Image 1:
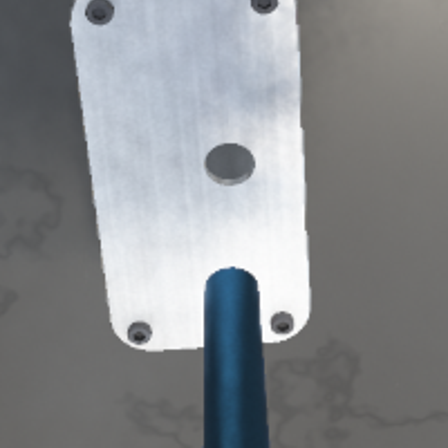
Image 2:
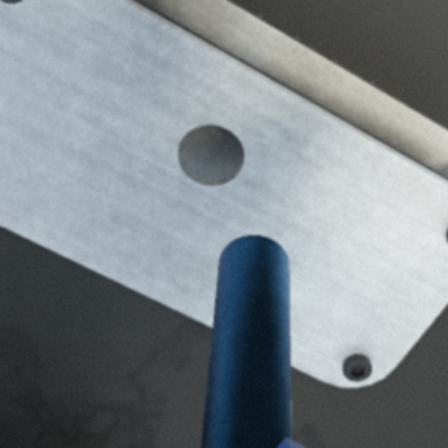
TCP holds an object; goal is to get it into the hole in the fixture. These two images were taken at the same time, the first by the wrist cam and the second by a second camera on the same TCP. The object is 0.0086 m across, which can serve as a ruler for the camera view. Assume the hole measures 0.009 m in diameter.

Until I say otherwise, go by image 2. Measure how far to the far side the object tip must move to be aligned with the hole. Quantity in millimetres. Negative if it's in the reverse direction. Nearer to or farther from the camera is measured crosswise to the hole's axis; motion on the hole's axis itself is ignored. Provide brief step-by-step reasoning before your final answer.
Image 2: tip at x=254, y=265, hole at x=211, y=155
Image 1: tip at x=231, y=288, hole at x=229, y=164
Let g be the gap along the axis, d the offset away from image 2's camera, and s the offset to the right in image 2
s ≈ 6.6 mm
In image 2 it looks 12.2 mm out along the axis: 0.43 g + 0.9 d - 0.05 s = 12.2
In image 1 it looks -0.3 mm across the axis (right is positive): -0.89 d + 0.46 s = -0.3
Solving: g = 21.3 mm, d = 3.7 mm
=> -3.7
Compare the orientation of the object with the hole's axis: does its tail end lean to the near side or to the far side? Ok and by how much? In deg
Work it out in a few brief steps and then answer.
Tip at x=254, y=265
30 mm back along its center line: x=247, y=426
If it were straight, that would be at x=247, y=426
The difference has a component of 0.3 px to the far side
At about 7.97 px/mm, that's 0.3 / 7.97 = 0.0 mm
Its tail end leans asin(0.0 / 30) = 0° that way
=> 0°
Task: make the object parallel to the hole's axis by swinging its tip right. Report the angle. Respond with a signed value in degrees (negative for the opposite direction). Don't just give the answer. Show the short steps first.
Tip at x=254, y=265
30 mm back along its center line: x=247, y=426
If it were straight, that would be at x=247, y=426
The difference has a component of 0.1 px right
At about 10.33 px/mm, that's 0.1 / 10.33 = 0.0 mm
Its tail end leans asin(0.0 / 30) = 0° that way
=> 0
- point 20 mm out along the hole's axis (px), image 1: x=232, y=244
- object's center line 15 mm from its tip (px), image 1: x=234, y=368
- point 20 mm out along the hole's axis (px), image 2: x=201, y=229
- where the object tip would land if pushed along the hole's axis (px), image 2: x=257, y=185
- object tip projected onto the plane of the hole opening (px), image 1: x=228, y=200
